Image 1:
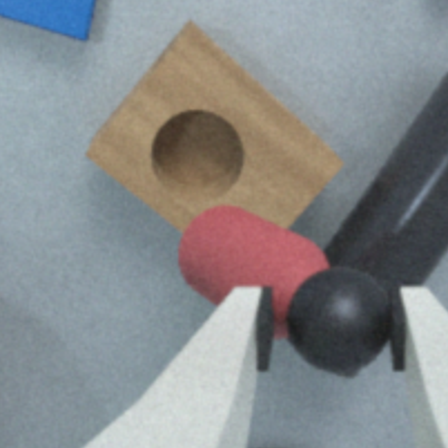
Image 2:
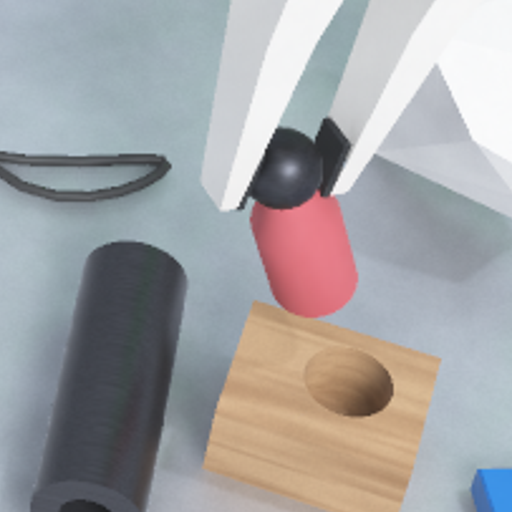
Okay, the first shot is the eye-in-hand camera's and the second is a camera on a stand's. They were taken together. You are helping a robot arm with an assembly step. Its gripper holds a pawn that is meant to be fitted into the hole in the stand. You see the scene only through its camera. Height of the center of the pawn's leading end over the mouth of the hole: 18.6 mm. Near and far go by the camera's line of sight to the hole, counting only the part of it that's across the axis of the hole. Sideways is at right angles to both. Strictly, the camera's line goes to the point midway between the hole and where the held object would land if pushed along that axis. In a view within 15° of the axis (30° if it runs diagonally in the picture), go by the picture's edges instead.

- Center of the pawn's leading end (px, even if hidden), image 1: (221, 251)
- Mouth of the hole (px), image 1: (197, 156)
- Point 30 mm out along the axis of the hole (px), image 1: (203, 189)
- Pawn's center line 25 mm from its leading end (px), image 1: (278, 284)
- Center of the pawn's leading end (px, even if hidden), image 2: (314, 281)
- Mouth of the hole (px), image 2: (348, 381)
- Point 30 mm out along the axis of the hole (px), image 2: (373, 294)
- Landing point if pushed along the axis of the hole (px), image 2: (300, 334)
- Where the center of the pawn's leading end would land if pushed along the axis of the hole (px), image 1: (216, 226)

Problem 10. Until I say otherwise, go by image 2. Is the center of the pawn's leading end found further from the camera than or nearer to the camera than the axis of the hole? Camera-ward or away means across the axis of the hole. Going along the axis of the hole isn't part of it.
Further

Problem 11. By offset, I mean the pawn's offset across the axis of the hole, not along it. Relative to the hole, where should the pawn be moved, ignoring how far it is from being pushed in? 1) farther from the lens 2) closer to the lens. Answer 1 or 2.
2

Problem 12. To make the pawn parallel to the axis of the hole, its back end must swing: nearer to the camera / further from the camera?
Further

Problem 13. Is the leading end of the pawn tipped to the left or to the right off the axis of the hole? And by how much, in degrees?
15° right

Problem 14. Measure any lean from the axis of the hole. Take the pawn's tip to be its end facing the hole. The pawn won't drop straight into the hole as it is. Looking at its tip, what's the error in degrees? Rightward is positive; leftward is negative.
+15°
